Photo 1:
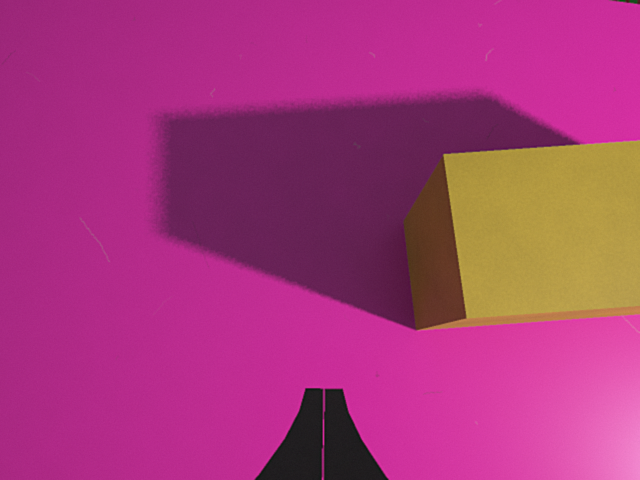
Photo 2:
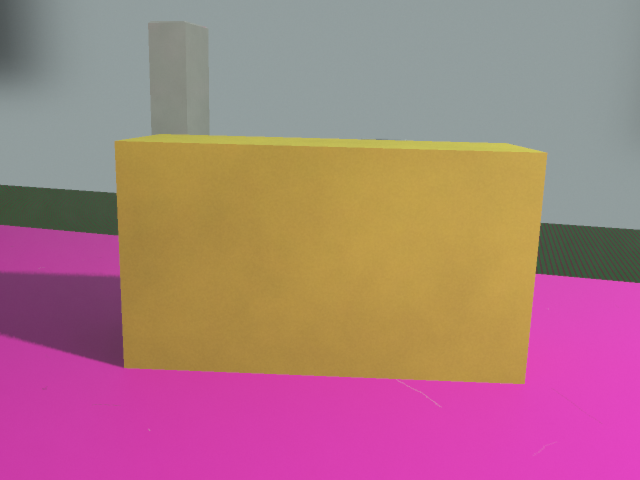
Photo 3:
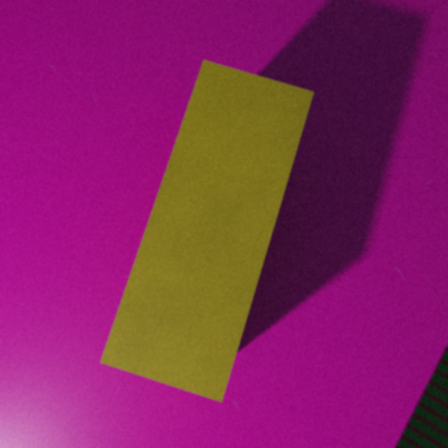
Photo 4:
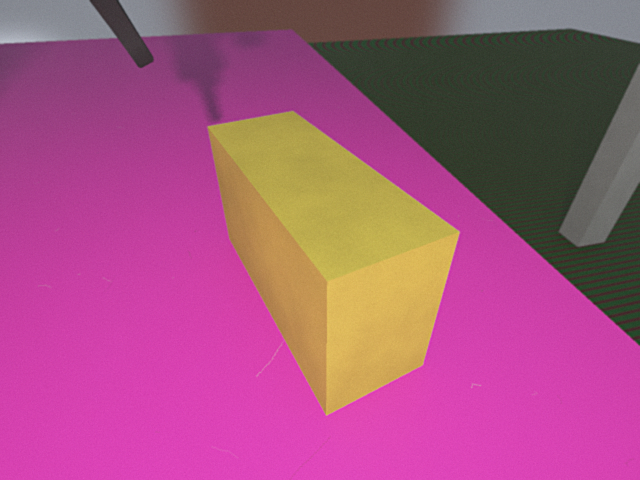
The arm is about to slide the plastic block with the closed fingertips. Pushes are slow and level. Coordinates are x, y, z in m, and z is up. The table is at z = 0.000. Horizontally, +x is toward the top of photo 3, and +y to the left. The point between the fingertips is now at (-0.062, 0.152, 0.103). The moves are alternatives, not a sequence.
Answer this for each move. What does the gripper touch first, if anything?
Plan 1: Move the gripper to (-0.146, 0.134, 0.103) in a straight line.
Nothing
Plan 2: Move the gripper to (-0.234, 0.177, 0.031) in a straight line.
The plastic block
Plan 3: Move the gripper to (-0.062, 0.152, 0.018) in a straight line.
Nothing
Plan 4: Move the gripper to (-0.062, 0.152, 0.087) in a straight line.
Nothing
